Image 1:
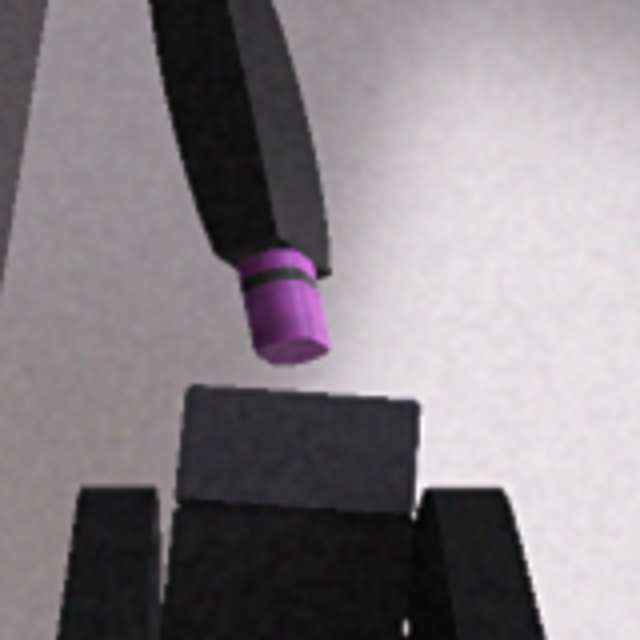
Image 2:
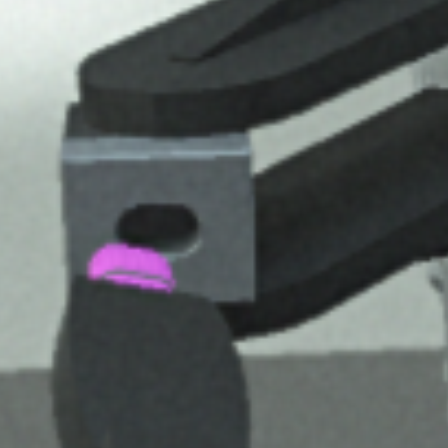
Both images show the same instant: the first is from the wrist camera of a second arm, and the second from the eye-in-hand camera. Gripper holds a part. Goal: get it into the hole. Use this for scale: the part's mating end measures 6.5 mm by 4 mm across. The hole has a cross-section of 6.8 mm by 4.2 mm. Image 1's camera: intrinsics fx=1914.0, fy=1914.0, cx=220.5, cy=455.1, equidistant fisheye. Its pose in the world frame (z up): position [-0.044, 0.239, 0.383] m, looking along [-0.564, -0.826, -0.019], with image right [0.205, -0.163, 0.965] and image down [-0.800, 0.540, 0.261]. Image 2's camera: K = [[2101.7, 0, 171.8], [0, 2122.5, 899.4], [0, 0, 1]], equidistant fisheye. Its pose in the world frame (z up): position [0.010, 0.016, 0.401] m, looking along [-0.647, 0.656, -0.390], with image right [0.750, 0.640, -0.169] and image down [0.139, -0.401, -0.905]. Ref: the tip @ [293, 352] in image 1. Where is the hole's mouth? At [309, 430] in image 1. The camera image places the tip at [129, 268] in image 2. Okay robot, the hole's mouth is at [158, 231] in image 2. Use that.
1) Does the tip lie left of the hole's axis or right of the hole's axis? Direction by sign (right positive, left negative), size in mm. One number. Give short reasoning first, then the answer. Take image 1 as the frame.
Tip at [293, 352], hole at [309, 430]
Gap along the axis ≈ 5.6 mm
Pushed straight in, it lands at [285, 440]
Its miss has a component of 22.2 px left
Scale that way ≈ 16.84 px/mm
Offset = 22.2 / 16.84 = 1.3 mm
Answer: -1.3
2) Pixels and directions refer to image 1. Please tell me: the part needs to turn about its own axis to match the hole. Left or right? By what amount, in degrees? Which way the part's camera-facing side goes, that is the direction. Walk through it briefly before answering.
Across its tip, its midline runs from [263, 361] to [324, 343]
Matched to the hole, that would run from [261, 359] to [325, 345]
So it's rolled about 16° left
Answer: Right, 16°
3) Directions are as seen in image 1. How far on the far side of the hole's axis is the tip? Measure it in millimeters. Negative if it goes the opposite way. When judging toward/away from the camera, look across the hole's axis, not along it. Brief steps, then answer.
Image 1: tip at [293, 352], hole at [309, 430]
Image 2: tip at [129, 268], hole at [158, 231]
Let g be the gap along the axis, d the offset away from image 1's camera, and s the offset to the right in image 1
s ≈ -1.3 mm
In image 1 it looks 4.7 mm out along the axis: 0.96 g - 0.29 d = 4.7
In image 2 it looks -2.4 mm across the axis (right is positive): -1.0 d - 0.07 s = -2.4
Solving: g = 5.6 mm, d = 2.5 mm
Answer: 2.5
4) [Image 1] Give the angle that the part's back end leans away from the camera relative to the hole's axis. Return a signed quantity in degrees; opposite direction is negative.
-3
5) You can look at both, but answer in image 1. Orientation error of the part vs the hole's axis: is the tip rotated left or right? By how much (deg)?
Right, 17°
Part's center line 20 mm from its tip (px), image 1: [228, 58]
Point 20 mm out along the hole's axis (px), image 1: [334, 124]
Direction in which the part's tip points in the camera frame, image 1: [0.20, 0.96, -0.22]
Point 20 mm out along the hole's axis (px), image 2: [161, 301]
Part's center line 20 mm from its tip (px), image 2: [153, 416]
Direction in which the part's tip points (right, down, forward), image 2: [-0.10, -0.75, 0.65]
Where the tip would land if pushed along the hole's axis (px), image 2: [130, 250]
